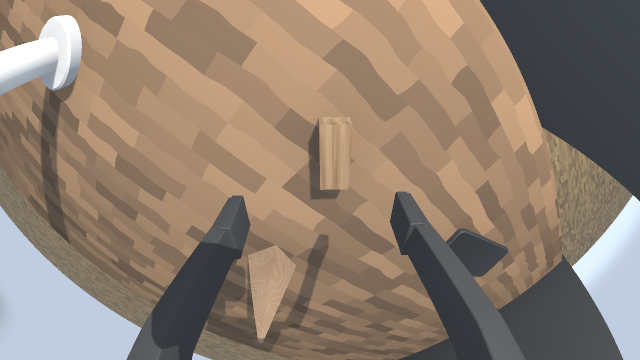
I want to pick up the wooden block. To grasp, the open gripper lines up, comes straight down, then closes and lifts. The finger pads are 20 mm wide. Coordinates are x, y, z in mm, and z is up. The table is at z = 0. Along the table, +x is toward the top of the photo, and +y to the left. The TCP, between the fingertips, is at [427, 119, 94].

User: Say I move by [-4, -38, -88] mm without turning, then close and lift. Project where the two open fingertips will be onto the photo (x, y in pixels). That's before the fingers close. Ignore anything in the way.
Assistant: [313, 151] and [405, 150]

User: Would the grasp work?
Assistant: Yes.

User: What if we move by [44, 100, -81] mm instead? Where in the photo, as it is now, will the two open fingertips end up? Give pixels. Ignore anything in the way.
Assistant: [160, 112] and [246, 101]

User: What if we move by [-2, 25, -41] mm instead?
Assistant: [228, 177] and [343, 174]
